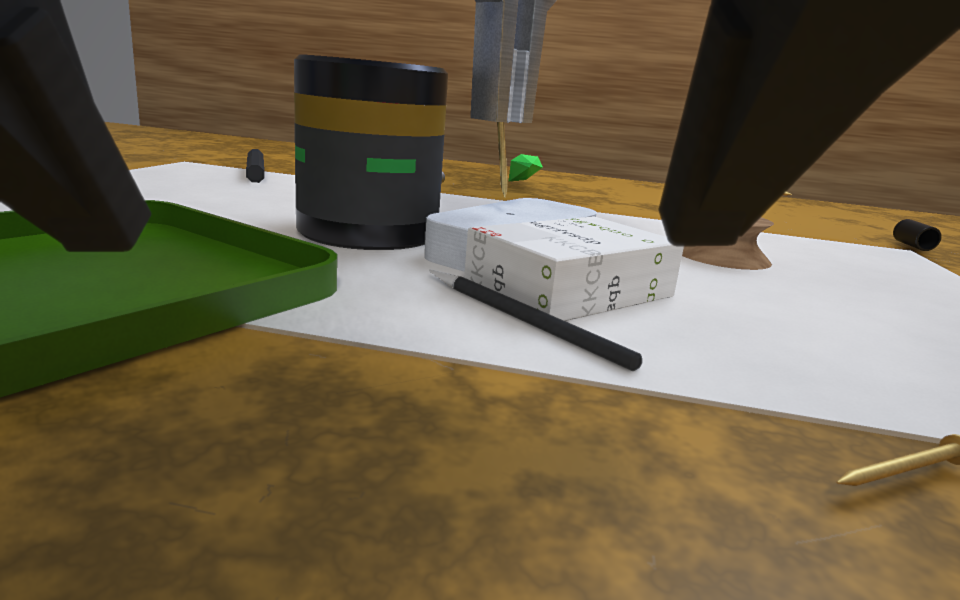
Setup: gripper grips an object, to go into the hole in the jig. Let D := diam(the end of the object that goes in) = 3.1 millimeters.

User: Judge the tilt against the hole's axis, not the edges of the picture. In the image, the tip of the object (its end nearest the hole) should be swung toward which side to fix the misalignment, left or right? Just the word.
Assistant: left
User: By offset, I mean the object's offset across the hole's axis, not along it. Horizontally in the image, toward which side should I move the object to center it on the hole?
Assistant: The right.
